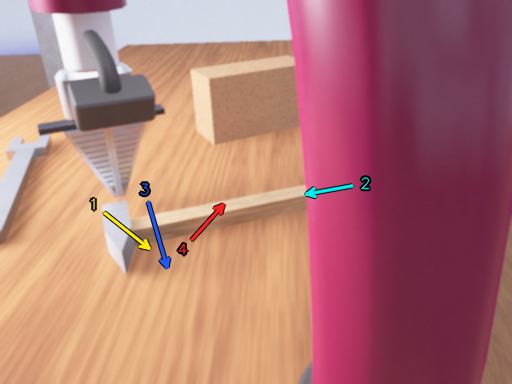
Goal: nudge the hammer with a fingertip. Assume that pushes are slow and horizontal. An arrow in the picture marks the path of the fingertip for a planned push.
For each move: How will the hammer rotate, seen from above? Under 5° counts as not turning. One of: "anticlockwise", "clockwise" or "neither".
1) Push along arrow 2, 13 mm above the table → neither
